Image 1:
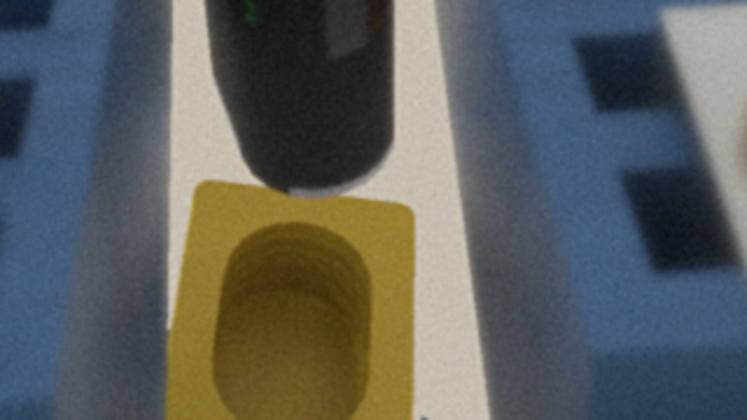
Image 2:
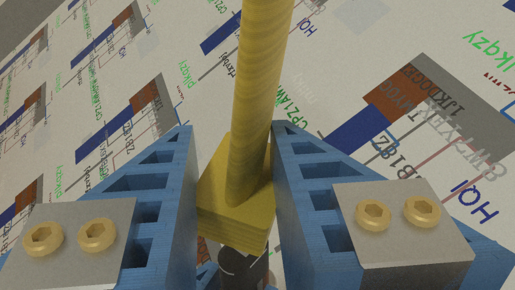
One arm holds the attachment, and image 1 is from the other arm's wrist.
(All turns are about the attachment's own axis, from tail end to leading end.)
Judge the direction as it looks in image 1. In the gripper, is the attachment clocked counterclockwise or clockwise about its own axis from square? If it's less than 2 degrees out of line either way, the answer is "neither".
Counterclockwise
